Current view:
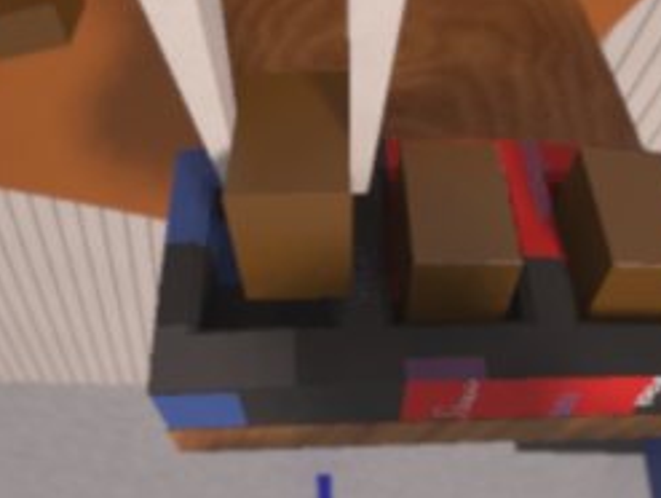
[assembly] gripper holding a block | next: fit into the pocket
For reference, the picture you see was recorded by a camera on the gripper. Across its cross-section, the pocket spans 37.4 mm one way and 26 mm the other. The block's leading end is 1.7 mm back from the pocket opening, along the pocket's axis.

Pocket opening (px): (266, 244)
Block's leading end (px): (302, 234)
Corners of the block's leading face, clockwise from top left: (259, 179), (352, 177), (351, 298), (247, 299)
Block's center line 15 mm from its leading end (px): (297, 184)
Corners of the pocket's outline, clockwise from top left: (210, 181), (328, 175), (332, 319), (196, 325)
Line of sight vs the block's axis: 39 degrees
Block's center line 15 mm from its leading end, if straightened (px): (297, 184)
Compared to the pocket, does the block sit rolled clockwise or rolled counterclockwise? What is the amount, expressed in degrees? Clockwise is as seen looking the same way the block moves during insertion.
2 degrees clockwise
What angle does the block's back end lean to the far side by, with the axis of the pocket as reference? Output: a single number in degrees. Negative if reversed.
0
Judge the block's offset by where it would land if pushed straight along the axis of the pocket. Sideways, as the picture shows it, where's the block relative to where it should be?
Too far right
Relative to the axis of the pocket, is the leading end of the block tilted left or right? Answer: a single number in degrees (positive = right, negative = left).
0
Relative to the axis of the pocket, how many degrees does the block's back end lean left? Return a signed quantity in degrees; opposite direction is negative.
0
